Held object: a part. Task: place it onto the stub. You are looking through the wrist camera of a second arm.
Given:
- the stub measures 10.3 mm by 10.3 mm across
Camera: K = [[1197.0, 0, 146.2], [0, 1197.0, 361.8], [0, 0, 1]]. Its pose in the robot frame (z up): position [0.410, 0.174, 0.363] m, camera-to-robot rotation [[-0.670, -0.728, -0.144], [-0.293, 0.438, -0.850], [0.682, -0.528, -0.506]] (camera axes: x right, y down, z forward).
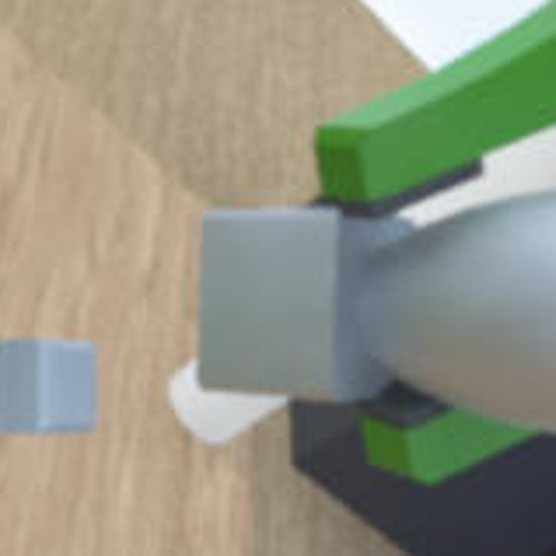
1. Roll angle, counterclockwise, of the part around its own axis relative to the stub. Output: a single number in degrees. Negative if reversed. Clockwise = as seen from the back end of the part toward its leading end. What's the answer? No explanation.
2
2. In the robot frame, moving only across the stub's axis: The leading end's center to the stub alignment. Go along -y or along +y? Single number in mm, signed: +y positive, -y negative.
12.0
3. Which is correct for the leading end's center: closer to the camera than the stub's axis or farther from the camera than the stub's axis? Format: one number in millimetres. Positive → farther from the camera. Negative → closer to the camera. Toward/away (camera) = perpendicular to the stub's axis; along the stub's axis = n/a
9.3
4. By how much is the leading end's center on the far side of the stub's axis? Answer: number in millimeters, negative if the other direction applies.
9.3
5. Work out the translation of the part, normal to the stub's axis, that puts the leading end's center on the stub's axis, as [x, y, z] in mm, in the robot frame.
[-2.3, 12.0, -4.3]
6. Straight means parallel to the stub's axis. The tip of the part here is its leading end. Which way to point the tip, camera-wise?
Toward the camera.
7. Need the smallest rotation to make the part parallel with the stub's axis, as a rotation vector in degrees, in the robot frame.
[4, 2, 2]
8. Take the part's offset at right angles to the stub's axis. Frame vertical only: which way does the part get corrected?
Toward the bottom
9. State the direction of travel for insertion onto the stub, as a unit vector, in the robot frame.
[0.47, -0.22, -0.85]
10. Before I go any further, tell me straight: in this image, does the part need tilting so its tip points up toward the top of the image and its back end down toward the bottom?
No
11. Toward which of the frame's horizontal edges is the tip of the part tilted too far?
Toward the top edge
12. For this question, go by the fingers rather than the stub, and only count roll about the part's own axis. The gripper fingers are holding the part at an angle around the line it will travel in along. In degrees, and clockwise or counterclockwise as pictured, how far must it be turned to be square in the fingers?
23 degrees, counterclockwise
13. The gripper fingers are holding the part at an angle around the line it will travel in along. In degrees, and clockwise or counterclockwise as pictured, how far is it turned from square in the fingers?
23 degrees, clockwise
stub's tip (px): [73, 387]
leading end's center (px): [244, 302]
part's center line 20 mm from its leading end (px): [416, 306]
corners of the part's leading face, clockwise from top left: [199, 209], [289, 221], [284, 384], [194, 391]
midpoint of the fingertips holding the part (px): [363, 315]
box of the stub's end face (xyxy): [50, 348, 96, 425]
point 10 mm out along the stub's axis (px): [149, 386]
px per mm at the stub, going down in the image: 9.0
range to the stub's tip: 13.3 cm
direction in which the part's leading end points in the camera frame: [-0.81, -0.05, 0.59]
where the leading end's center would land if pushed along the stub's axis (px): [119, 307]
